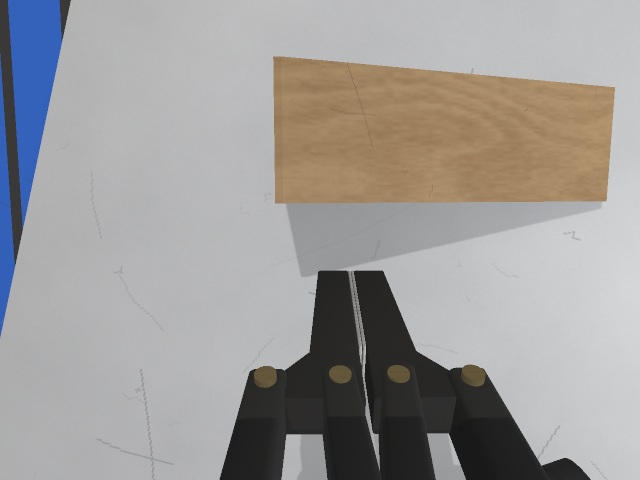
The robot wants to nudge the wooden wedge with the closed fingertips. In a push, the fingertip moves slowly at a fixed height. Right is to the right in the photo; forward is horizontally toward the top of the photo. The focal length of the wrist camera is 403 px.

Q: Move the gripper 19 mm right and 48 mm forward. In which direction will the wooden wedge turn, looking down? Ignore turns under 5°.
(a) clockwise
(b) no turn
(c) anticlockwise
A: b

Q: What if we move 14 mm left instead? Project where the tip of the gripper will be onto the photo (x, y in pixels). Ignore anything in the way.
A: (306, 284)
